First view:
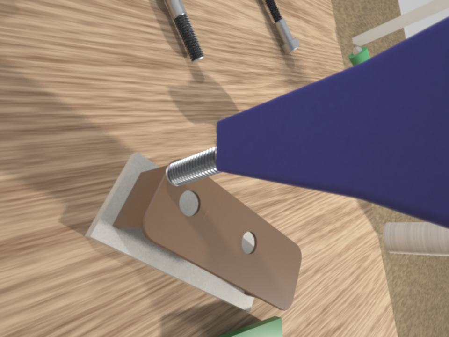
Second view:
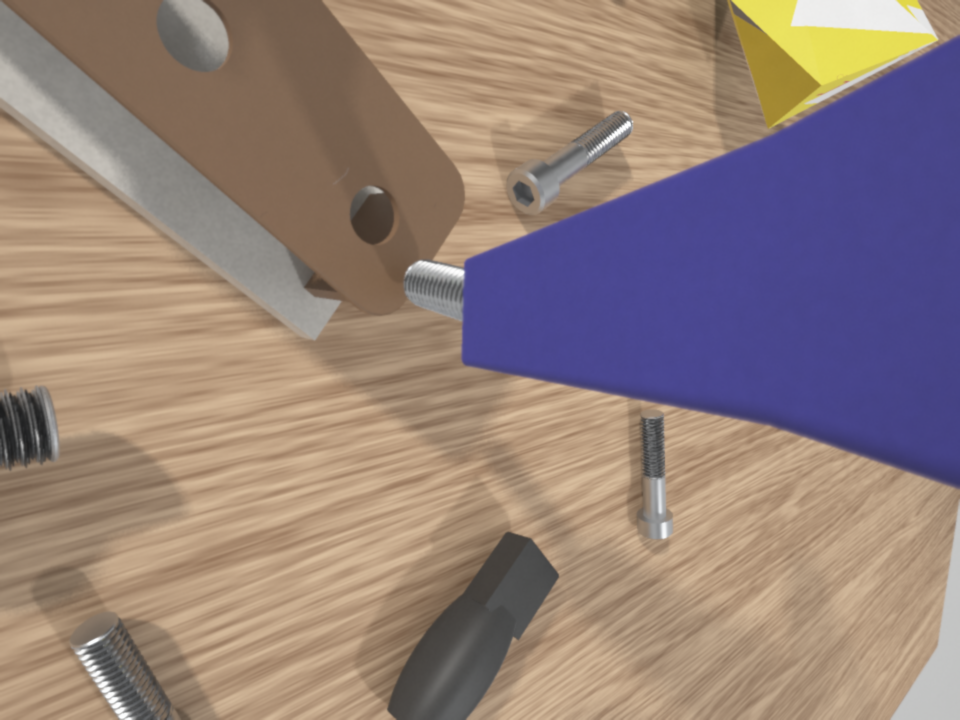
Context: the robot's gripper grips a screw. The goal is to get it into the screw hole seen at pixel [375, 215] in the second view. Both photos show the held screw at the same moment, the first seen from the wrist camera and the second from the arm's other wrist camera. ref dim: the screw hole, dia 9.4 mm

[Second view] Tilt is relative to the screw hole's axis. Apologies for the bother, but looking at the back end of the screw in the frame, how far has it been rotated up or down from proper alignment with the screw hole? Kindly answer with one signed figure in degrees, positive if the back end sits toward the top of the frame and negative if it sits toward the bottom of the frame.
-5°

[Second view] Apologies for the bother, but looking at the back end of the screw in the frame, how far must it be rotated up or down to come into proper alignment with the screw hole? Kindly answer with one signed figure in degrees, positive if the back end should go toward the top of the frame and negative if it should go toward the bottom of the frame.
+5°

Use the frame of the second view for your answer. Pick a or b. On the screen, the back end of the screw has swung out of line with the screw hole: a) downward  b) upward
a

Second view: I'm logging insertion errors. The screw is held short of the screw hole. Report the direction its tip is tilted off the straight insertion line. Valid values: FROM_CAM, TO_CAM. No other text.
FROM_CAM

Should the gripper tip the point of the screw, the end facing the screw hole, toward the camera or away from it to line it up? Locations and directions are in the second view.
Toward the camera

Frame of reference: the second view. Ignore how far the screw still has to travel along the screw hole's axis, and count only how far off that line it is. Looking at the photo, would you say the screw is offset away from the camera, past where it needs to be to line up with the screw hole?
Yes

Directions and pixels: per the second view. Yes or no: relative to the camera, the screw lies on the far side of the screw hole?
Yes

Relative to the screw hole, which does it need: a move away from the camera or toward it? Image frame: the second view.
toward

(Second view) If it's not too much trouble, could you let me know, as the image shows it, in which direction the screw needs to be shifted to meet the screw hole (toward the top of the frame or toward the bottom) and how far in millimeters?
Toward the top of the frame, 10.6 mm

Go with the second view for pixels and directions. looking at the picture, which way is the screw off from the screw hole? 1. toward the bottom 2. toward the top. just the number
1
